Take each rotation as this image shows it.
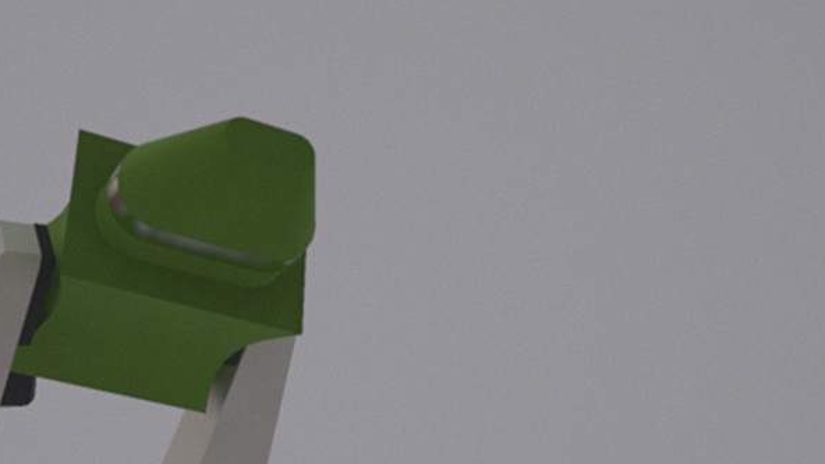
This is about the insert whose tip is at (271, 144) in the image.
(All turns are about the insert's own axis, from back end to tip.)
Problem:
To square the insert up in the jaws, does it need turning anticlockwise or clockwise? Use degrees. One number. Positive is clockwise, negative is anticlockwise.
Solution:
-8
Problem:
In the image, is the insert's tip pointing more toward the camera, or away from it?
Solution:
Toward
